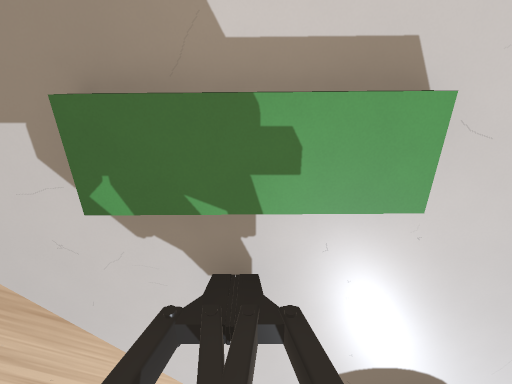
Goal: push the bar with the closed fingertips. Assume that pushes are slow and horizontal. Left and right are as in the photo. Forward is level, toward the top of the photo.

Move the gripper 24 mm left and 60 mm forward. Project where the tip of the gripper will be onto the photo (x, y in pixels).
[163, 151]

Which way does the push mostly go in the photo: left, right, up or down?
up

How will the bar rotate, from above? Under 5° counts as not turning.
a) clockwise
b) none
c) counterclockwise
a

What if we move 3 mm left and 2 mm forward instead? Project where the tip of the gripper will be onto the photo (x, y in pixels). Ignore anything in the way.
[229, 279]

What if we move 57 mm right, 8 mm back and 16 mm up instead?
[374, 326]
